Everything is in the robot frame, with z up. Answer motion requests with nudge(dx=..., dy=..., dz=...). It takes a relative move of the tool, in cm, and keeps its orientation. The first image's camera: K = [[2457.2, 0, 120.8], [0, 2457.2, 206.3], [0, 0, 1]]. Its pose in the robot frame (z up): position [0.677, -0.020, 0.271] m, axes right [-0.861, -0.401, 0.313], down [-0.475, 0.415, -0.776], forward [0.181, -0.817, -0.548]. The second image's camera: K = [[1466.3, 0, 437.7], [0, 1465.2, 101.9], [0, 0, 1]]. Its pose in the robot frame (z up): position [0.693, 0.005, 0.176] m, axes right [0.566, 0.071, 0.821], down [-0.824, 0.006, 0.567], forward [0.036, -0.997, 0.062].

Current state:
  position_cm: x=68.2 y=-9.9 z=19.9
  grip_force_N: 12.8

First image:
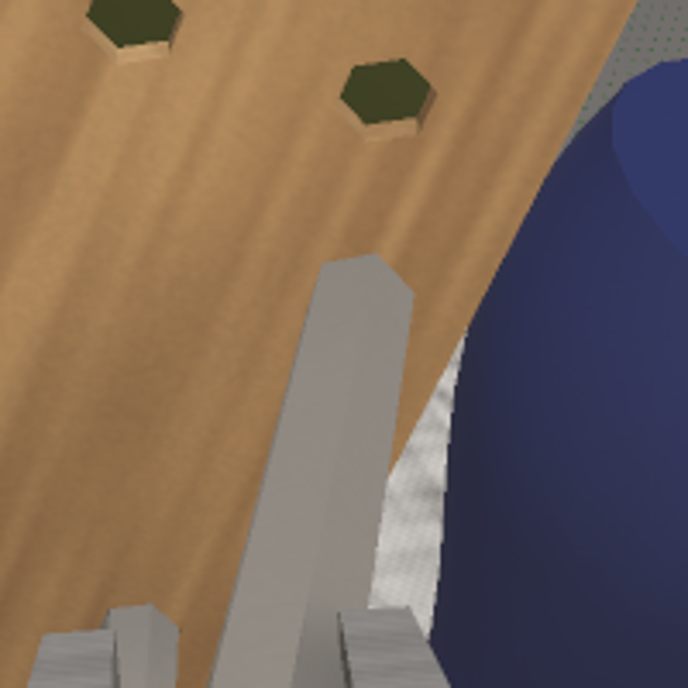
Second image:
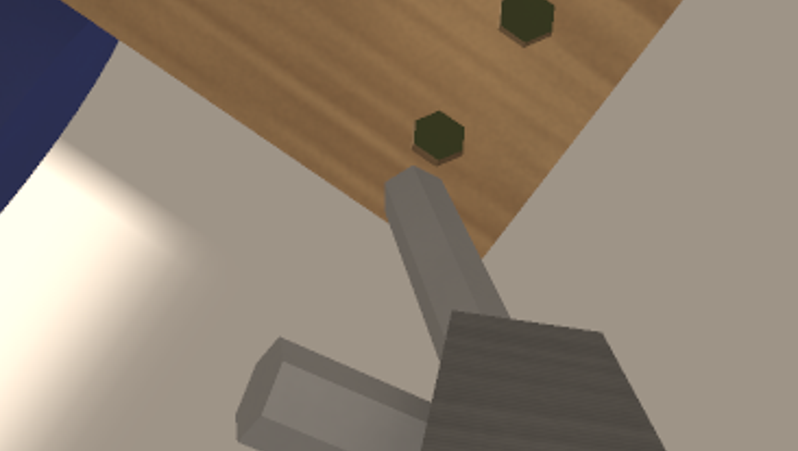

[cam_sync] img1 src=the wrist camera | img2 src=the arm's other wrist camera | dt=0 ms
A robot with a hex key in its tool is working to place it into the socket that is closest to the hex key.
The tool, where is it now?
x=68.2 y=-9.9 z=19.9

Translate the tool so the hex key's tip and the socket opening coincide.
nudge(dx=0.7, dy=-2.3, dz=0.1)
